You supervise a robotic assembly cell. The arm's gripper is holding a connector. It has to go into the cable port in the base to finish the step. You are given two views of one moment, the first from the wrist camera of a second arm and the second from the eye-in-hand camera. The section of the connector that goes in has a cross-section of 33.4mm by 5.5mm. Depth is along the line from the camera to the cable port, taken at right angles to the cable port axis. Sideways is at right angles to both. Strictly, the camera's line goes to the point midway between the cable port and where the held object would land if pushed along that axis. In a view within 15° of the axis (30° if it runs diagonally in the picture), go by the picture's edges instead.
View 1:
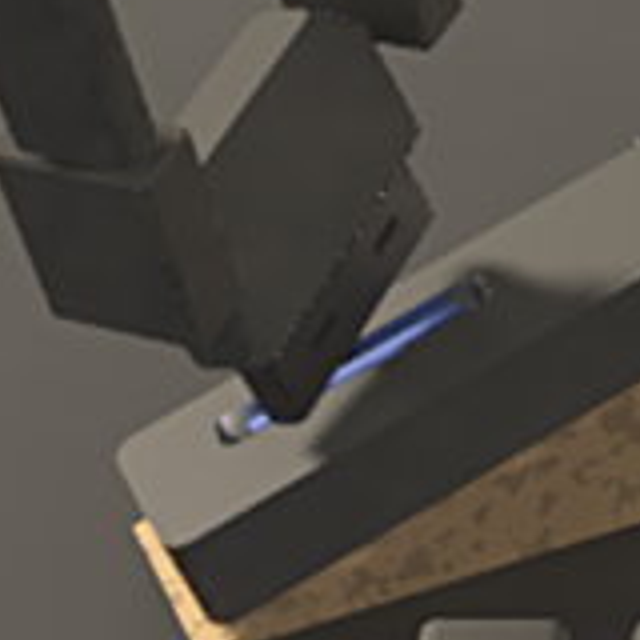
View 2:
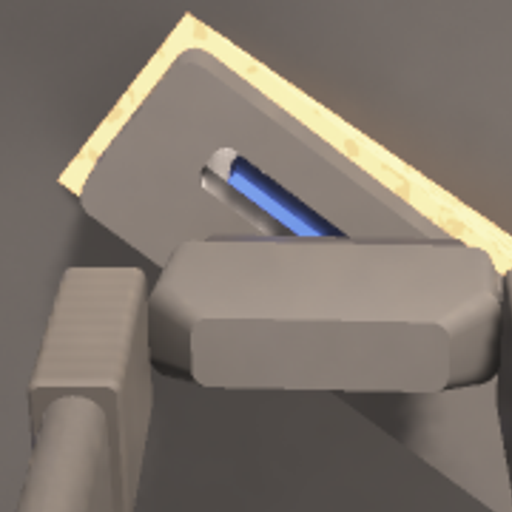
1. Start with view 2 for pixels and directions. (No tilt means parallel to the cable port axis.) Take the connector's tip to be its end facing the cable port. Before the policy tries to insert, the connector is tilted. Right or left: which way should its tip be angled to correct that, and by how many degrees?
Left, 5 degrees
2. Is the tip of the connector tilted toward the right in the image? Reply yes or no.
yes
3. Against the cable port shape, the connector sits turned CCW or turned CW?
CCW
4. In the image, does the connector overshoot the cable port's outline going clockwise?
No.
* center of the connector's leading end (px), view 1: (355, 314)
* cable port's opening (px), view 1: (352, 359)
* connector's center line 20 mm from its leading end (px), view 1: (275, 182)
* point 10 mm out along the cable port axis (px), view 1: (316, 290)
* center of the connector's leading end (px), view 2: (336, 257)
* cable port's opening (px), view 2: (314, 240)
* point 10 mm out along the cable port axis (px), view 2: (315, 264)
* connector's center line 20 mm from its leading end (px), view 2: (326, 313)
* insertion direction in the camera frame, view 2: [-0.02, -0.17, 0.99]
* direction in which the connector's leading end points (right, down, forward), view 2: [0.06, -0.19, 0.98]
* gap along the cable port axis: 4.3 mm
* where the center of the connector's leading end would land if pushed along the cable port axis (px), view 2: (335, 247)
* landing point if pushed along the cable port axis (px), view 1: (370, 344)
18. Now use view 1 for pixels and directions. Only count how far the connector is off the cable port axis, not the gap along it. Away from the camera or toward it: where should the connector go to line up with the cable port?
Toward it
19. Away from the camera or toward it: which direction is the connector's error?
Away from the camera.
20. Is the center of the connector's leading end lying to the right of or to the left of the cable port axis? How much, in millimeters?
right, 2.6 mm
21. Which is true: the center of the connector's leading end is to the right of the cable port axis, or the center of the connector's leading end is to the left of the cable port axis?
right
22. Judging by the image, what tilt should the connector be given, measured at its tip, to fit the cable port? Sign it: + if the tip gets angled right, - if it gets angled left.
-3°
